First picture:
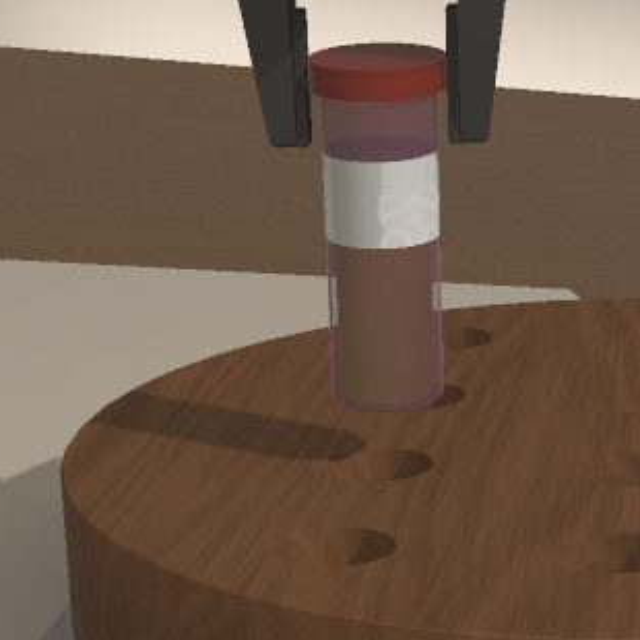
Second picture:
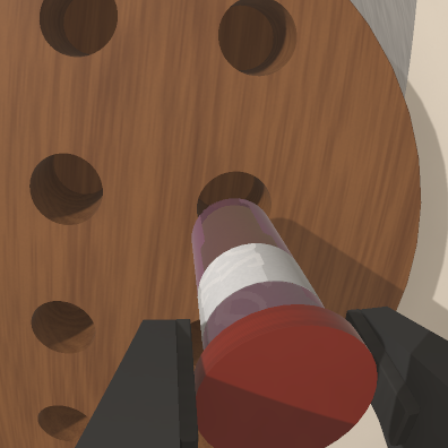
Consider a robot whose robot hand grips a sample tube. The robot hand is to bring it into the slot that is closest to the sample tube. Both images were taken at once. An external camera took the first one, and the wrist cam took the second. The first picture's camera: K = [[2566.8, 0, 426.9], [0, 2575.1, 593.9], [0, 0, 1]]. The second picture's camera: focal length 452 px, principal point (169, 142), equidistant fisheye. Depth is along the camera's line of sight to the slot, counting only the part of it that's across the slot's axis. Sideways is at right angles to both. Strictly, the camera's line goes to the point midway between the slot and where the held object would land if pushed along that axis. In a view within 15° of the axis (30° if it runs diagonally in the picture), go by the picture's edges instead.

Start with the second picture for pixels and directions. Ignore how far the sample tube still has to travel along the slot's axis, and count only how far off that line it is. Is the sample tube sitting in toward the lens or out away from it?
out
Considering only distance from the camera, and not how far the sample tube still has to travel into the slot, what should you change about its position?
Move it closer to the camera
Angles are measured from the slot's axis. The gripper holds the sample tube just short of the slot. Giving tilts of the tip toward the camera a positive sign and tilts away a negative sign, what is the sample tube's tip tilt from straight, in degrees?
-3°
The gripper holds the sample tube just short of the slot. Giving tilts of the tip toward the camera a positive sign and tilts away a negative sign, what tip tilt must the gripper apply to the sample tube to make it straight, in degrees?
+3°
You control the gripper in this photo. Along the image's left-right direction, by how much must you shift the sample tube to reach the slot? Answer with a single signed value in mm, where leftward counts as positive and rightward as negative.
-3.4 mm
